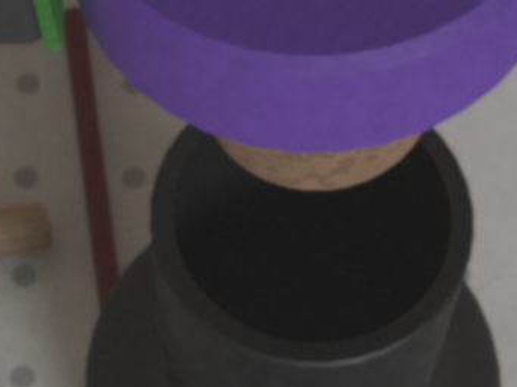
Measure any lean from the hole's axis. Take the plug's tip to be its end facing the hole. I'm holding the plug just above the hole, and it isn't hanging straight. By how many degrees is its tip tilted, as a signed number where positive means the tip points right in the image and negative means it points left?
4°

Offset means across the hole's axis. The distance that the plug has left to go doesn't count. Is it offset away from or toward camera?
Away

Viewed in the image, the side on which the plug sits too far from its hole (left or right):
Left

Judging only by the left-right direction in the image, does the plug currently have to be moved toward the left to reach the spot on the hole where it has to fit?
No
